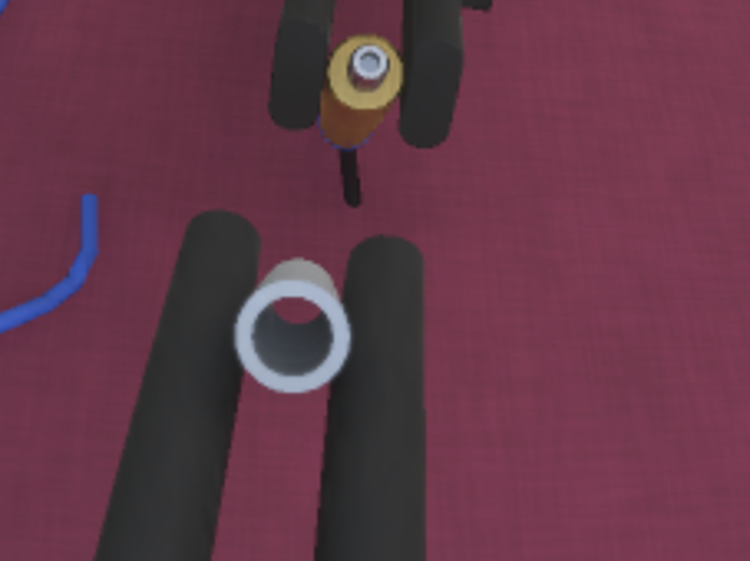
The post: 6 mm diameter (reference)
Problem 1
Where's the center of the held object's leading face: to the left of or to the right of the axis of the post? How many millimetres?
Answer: 10 mm left
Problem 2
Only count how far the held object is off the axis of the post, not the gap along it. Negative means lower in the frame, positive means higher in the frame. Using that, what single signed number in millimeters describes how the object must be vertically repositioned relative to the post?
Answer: +31 mm
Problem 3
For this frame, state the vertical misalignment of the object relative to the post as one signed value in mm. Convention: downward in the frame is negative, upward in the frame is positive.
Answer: -31 mm
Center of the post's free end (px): (370, 62)
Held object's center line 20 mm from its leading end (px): (296, 311)
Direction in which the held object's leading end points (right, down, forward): [-0.11, 0.13, 0.99]
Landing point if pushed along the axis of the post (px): (299, 284)
